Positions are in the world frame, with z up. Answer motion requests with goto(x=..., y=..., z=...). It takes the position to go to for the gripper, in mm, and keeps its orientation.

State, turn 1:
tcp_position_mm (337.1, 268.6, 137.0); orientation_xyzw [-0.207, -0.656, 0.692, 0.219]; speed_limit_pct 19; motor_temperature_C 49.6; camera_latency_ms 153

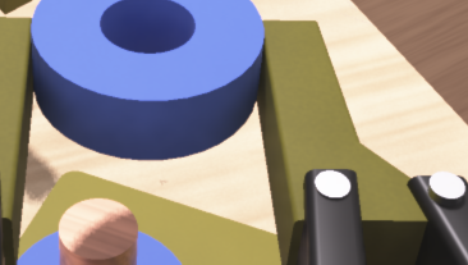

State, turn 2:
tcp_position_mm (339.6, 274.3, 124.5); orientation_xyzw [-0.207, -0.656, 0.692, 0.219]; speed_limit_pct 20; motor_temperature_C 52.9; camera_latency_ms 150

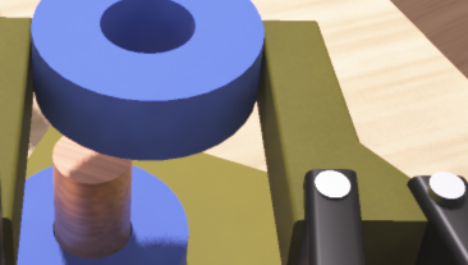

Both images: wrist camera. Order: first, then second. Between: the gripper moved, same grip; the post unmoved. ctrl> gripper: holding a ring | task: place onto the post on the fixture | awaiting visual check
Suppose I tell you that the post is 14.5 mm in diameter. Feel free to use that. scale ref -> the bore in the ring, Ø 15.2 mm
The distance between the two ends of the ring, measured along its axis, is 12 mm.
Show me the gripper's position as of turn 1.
(337.1, 268.6, 137.0)
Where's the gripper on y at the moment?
274.3
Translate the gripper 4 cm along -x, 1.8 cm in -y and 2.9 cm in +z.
goto(x=299.6, y=256.3, z=153.5)
